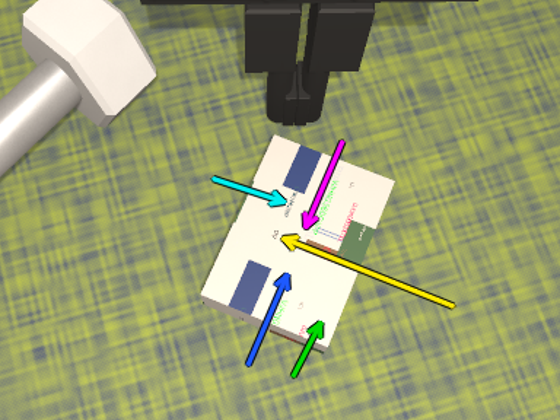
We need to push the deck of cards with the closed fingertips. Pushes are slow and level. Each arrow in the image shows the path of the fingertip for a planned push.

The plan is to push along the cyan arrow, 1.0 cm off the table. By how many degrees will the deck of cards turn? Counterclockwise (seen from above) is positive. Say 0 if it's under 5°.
-24

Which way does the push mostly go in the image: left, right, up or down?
right

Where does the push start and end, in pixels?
From (214, 179) to (283, 201)
